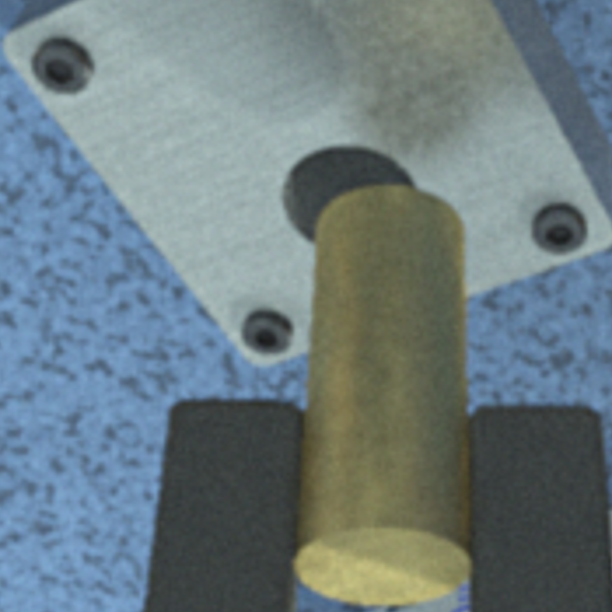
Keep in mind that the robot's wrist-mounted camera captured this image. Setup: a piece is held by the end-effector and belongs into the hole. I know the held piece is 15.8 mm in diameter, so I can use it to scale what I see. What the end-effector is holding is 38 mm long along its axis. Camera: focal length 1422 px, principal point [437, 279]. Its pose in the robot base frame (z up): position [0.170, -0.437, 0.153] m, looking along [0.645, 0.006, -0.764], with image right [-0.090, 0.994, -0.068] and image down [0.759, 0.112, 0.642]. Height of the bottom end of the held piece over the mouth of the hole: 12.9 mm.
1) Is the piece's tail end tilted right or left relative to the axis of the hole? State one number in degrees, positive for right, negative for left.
+6
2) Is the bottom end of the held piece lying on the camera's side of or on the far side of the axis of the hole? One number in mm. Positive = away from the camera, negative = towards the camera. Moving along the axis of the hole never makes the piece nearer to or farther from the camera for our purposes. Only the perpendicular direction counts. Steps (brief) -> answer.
Leading end at [390, 233], hole at [351, 202]
Gap along the axis ≈ 12.9 mm
Pushed straight in, it lands at [401, 162]
Its miss has a component of 47.5 px towards the camera
Scale that way ≈ 7.04 px/mm
Offset = 47.5 / 7.04 = 6.7 mm
So: -6.7
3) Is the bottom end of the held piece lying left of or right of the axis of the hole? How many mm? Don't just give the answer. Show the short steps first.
Leading end at [390, 233], hole at [351, 202]
Gap along the axis ≈ 12.9 mm
Pushed straight in, it lands at [401, 162]
Its miss has a component of 42.8 px right
Scale that way ≈ 8.77 px/mm
Offset = 42.8 / 8.77 = 4.9 mm
So: right, 4.9 mm
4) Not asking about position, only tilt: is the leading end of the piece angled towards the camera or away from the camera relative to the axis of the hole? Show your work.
Leading end at [390, 233]
30 mm back along its center line: [385, 484]
If it were straight, that would be at [359, 439]
The difference has a component of 46.9 px away from the camera
At about 7.42 px/mm, that's 46.9 / 7.42 = 6.3 mm
Its tail end leans asin(6.3 / 30) = 12° that way, so its leading end points towards the camera
So: towards
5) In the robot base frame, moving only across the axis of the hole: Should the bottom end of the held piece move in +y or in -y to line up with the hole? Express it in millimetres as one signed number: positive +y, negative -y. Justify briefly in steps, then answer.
Move right ≈ -4.9 mm, along [0.07, 1.00, 0.00]
Move away from the camera ≈ 6.7 mm, along [1.00, -0.07, 0.00]
y: -4.9 × 1.0 + 6.7 × -0.07 = -5.4 mm
So: -5.4
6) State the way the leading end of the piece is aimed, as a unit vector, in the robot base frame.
[-0.22, -0.09, -0.97]
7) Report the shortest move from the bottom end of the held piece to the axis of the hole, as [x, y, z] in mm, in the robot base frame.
[6.4, -5.4, 0.0]
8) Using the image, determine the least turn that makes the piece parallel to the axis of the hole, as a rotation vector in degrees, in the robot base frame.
[5, -13, 0]
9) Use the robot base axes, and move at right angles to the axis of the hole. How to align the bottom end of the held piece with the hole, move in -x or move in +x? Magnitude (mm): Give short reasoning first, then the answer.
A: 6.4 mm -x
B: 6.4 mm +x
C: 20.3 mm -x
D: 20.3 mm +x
Move right ≈ -4.9 mm, along [0.07, 1.00, 0.00]
Move away from the camera ≈ 6.7 mm, along [1.00, -0.07, 0.00]
x: -4.9 × 0.07 + 6.7 × 1.0 = 6.4 mm
So: B
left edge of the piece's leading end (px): [316, 226]
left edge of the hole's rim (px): [282, 190]
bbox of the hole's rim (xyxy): [282, 144, 420, 256]
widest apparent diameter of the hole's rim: 140 px
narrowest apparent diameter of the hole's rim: 110 px
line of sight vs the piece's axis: 51°
